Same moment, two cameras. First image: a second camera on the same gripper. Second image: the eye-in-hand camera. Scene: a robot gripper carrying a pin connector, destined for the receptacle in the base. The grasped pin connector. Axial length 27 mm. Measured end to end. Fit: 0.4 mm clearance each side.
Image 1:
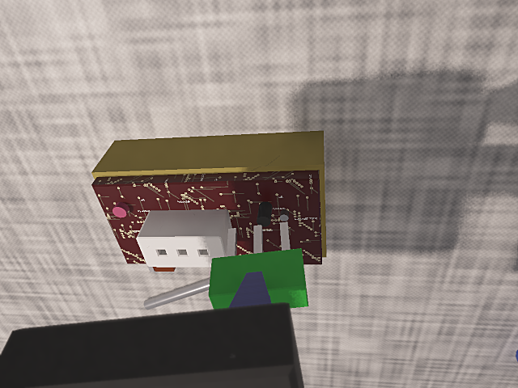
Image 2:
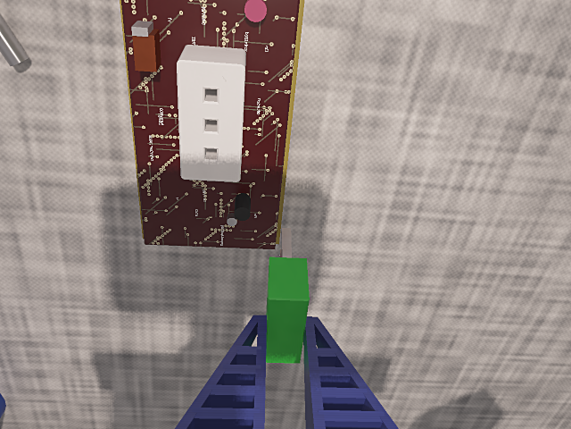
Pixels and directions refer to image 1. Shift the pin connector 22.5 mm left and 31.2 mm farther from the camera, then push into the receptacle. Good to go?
No. Swing the pin connector's tail end 7.0° left, pivoting on its leading end. Then make that move, and slide it straight in.
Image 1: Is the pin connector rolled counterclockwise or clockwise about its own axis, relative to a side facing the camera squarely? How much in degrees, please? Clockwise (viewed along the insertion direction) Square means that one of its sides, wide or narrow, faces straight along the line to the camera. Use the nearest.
8.2° counterclockwise
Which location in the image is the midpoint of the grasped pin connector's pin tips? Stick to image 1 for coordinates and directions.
[258, 228]
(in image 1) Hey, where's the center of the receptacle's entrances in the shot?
[182, 253]
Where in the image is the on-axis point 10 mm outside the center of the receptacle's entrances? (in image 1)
[175, 273]
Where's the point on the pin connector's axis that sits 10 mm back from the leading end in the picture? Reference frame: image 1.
[258, 252]
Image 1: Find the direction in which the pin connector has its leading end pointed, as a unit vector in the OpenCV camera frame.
[-0.01, -0.64, 0.77]
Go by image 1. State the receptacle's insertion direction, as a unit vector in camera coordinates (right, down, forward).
[0.11, -0.62, 0.77]
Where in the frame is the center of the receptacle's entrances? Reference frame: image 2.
[210, 126]
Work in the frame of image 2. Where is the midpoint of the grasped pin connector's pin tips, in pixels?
[284, 252]
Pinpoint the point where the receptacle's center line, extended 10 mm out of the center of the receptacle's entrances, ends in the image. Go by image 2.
[207, 143]
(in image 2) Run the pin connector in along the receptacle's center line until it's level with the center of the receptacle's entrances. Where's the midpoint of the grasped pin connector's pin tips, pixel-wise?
[282, 232]
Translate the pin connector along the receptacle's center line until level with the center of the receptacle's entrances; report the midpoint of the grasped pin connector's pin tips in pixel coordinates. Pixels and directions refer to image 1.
[261, 207]
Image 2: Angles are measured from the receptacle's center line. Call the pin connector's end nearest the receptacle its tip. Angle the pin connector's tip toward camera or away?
away
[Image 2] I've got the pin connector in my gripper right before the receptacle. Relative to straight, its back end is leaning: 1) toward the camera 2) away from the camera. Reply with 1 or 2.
2
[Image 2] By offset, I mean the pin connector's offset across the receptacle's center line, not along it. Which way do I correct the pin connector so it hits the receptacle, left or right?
left
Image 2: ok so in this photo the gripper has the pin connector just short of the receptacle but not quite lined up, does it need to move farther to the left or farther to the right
farther to the left
